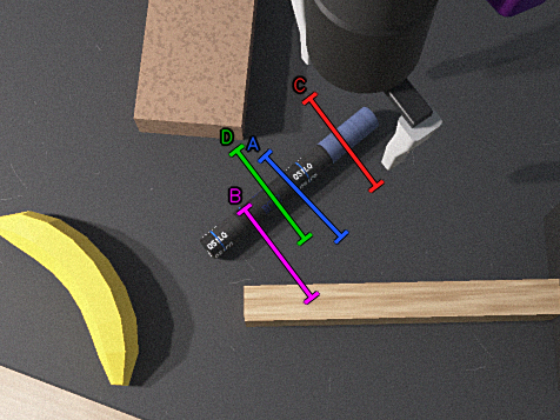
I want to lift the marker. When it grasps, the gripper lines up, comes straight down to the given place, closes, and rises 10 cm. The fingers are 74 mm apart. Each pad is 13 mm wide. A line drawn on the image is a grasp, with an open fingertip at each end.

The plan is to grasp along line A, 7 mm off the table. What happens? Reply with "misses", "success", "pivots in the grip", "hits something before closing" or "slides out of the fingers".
success
